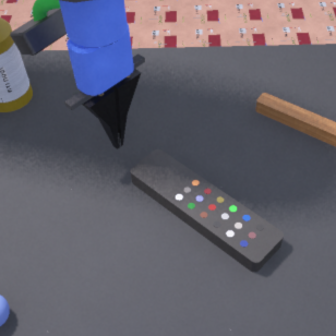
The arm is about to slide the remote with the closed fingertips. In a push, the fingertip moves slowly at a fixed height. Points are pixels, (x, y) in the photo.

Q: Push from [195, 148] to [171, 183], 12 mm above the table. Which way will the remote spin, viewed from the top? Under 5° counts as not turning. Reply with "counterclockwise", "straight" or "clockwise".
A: counterclockwise
